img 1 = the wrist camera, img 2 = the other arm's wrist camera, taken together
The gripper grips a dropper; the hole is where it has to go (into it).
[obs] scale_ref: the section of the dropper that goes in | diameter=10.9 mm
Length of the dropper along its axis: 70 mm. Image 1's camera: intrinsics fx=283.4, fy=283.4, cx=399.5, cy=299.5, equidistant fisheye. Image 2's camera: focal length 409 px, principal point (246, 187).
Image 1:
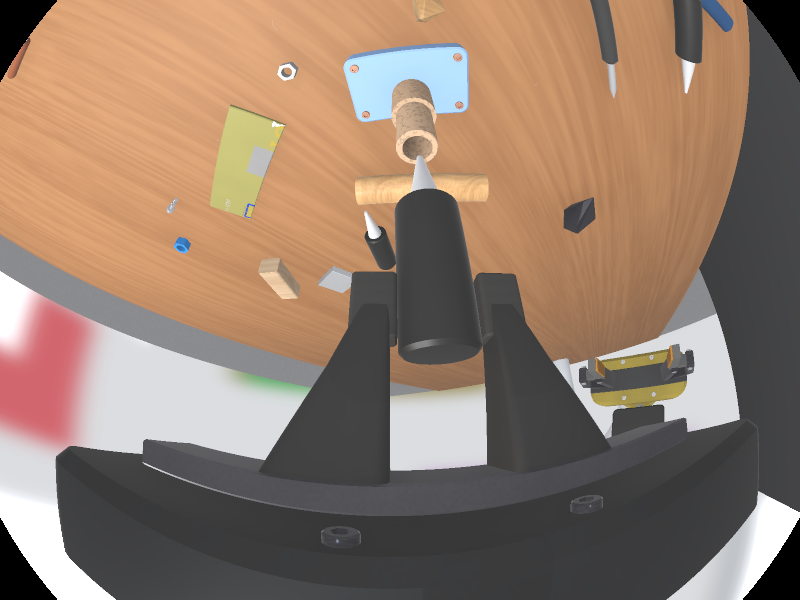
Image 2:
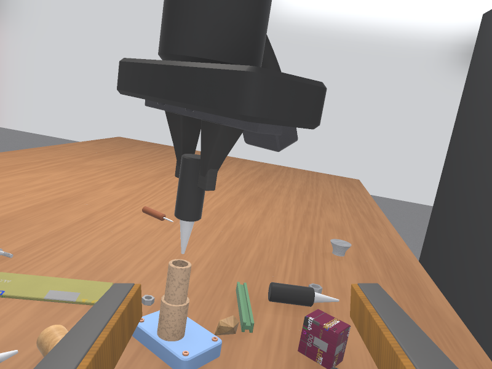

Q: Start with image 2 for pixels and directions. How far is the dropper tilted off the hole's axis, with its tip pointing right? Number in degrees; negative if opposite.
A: -0.1
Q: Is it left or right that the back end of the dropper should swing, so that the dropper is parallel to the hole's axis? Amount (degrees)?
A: 0.1 degrees left
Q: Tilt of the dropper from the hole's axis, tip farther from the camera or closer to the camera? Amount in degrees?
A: 1.1 degrees farther
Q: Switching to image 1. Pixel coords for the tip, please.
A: (419, 157)
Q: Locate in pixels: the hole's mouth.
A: (417, 148)
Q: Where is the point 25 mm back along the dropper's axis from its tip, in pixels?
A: (425, 205)
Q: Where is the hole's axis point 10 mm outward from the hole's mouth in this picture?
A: (418, 163)
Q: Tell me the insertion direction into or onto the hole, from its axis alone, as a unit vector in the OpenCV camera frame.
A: [-0.01, -0.89, 0.45]
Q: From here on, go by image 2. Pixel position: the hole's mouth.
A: (180, 263)
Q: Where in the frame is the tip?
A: (182, 253)
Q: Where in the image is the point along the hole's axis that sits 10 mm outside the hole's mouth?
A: (182, 250)
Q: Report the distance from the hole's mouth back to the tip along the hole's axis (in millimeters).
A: 7.6
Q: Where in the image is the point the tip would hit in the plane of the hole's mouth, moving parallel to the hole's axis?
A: (181, 263)
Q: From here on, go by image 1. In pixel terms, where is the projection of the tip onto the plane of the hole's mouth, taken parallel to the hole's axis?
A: (418, 146)
